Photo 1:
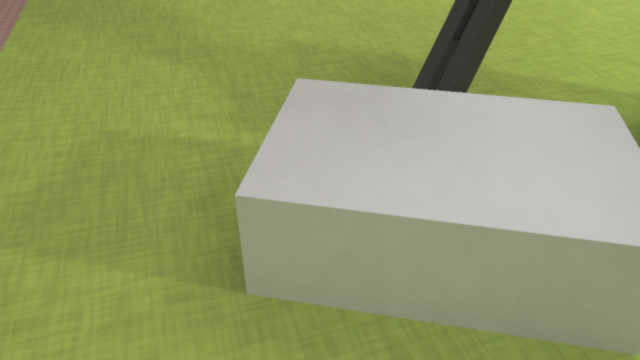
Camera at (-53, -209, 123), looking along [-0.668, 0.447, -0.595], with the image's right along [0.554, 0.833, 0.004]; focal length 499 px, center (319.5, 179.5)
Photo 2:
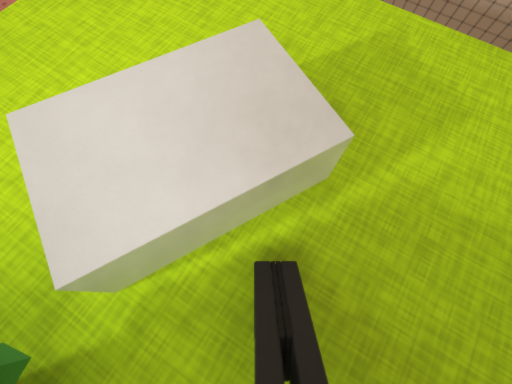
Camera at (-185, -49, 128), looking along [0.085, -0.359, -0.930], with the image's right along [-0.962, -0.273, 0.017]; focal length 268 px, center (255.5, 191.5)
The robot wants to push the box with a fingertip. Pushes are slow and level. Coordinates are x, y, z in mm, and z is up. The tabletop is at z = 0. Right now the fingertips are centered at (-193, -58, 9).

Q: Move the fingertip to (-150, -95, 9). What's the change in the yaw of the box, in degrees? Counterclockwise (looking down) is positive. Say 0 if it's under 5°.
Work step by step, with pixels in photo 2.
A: The push goes from (274, 279) to (207, 177).
In photo 2, it goes mostly up.
The center of mass is at (190, 150). Projected to the push's height, it's at (194, 161).
The push's line passes through the center of mass.
Pushing up, through the center of mass, slides it with almost no turn.
Answer: 0
